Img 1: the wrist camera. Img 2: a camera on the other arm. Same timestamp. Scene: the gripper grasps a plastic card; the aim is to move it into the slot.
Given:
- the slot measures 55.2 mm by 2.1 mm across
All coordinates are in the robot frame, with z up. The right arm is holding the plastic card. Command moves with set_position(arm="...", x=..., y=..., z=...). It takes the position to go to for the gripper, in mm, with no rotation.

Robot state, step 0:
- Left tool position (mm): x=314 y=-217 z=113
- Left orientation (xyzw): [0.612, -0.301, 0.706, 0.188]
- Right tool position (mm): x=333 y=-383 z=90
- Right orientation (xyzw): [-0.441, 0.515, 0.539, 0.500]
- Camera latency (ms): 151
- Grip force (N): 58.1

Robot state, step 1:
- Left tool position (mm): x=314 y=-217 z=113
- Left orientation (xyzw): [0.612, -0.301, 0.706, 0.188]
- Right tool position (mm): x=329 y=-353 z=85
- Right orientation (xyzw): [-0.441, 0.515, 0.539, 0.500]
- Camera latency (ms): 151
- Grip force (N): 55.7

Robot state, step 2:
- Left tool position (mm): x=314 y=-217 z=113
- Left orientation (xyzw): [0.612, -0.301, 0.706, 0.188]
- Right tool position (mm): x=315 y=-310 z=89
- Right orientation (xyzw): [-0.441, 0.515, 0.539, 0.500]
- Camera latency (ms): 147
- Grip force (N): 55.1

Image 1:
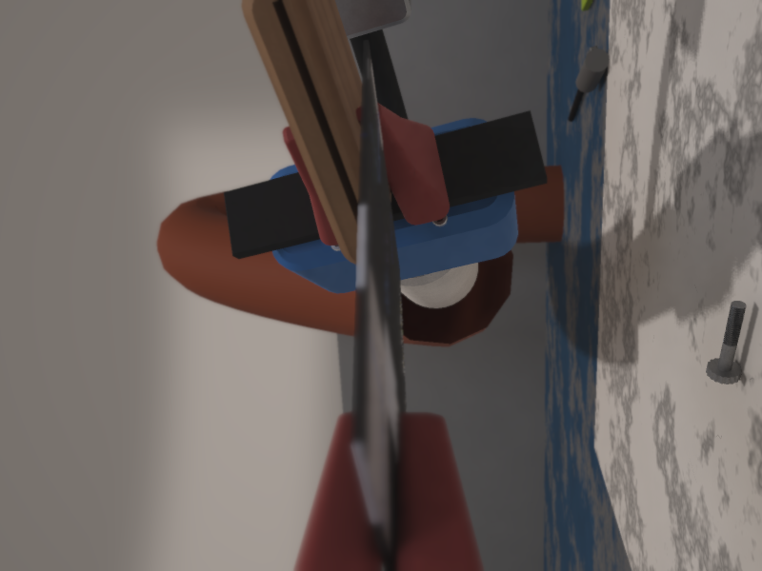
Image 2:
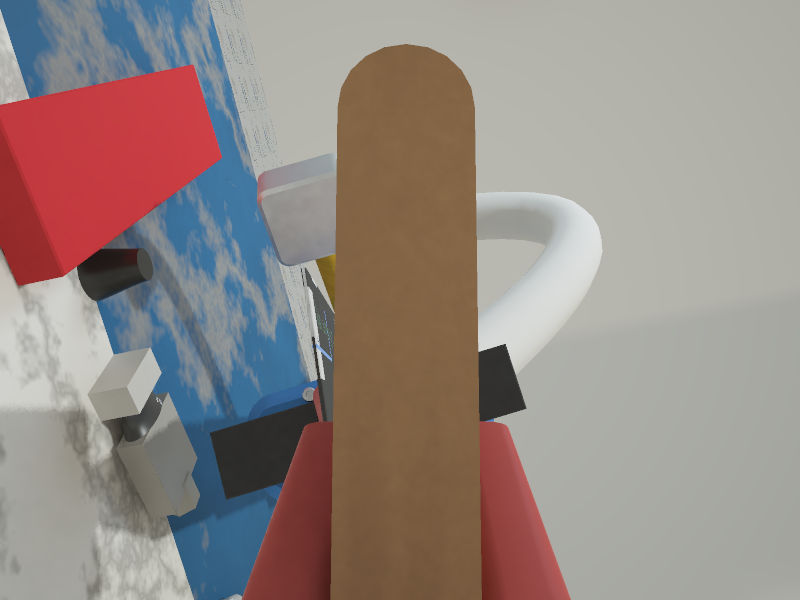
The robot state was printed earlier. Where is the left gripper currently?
x=314 y=-217 z=113
